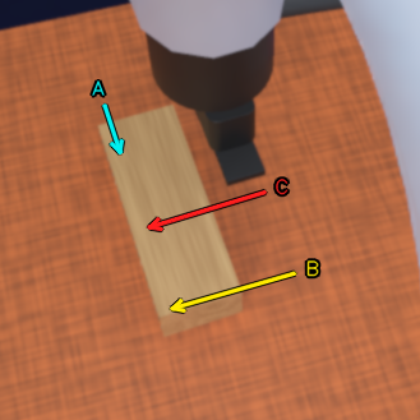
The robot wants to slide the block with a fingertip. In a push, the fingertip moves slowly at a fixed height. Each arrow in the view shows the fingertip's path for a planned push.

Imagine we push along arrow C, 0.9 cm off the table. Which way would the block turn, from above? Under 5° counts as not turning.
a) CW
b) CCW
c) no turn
c
